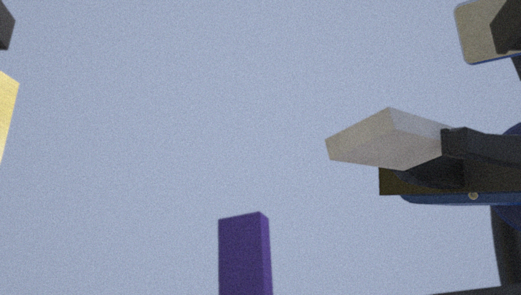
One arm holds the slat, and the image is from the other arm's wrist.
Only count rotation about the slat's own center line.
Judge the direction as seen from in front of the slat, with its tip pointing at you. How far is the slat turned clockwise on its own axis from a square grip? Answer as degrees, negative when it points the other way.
-17
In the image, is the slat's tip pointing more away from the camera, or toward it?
toward
